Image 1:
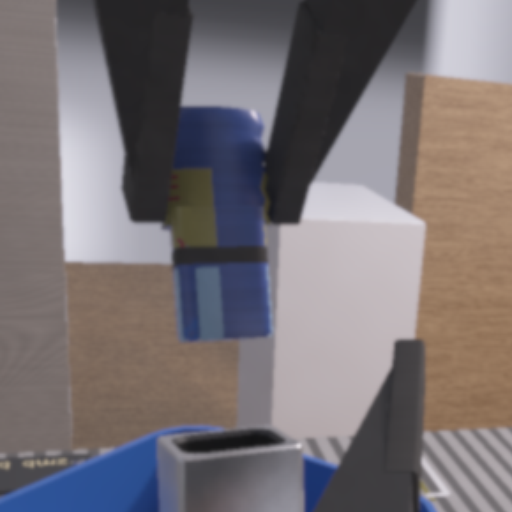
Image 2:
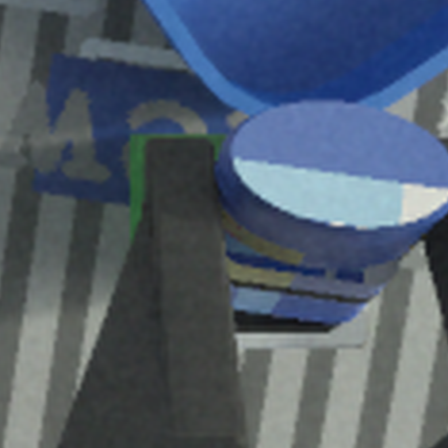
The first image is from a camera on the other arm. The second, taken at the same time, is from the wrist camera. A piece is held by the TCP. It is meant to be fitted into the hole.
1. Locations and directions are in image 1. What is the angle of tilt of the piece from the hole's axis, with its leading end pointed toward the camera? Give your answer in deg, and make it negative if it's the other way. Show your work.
If it were straight, the piece would be seen about 82° from end-on
It's seen about 91° from end-on
Its tail end leans 91 - 82 = 9° away from the camera, so its leading end points toward the camera
Answer: 9

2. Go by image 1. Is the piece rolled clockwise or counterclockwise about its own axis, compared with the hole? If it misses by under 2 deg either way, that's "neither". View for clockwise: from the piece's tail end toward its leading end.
clockwise

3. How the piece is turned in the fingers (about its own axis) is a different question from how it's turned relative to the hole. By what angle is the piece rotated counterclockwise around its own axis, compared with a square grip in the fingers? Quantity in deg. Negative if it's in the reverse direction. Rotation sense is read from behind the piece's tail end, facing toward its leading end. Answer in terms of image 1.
-9
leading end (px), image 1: [225, 339]
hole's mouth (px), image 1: [228, 440]
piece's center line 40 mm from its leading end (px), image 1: [210, 125]
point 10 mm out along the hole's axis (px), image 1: [227, 388]
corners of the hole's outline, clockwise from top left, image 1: [172, 437], [263, 427], [286, 442], [189, 454]
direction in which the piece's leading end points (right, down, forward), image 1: [0.06, 1.00, 0.03]
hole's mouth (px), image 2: [265, 265]
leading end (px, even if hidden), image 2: [284, 259]
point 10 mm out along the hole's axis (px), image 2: [275, 262]
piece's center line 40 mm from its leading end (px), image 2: [340, 169]
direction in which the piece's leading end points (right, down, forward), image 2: [0.00, 0.21, 0.98]
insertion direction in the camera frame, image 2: [0.00, 0.06, 1.00]
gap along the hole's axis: 19.3 mm
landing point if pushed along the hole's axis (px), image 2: [265, 264]
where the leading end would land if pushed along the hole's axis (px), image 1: [228, 440]

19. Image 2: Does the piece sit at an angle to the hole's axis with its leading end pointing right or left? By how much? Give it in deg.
0 deg
